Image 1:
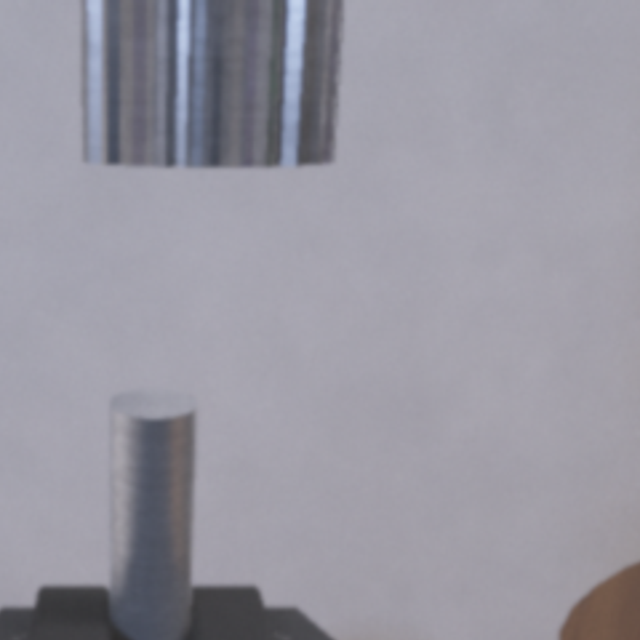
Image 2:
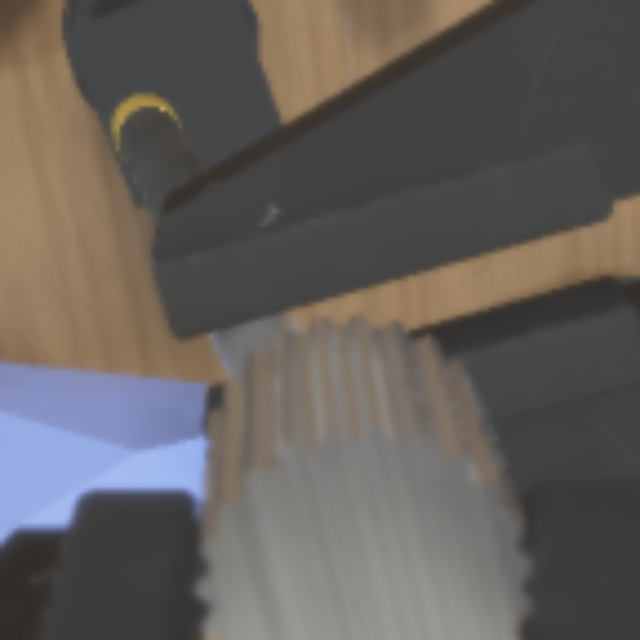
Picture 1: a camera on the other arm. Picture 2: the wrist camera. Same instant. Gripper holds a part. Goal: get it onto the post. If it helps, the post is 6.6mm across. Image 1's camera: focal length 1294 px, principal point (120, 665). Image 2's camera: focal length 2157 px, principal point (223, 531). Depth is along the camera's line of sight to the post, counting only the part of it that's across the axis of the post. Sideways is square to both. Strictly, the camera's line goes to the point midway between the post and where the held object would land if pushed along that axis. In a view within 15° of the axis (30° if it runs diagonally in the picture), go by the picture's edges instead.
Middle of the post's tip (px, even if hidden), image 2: (306, 428)
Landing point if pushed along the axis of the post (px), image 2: (304, 377)
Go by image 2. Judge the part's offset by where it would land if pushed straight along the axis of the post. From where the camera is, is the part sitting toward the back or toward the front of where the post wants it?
front
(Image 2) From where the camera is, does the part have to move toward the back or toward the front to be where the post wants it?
back
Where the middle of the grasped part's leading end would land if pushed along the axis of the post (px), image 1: (199, 406)
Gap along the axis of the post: 17.1 mm
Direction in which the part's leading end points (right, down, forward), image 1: [0.00, 0.92, 0.40]
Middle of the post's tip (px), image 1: (153, 402)
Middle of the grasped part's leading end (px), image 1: (207, 161)
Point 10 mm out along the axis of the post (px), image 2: (330, 473)
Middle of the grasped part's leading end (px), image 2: (347, 452)
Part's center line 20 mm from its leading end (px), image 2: (364, 582)
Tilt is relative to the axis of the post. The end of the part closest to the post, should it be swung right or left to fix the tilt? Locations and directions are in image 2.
It should be swung left.
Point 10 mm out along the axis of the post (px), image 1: (155, 266)
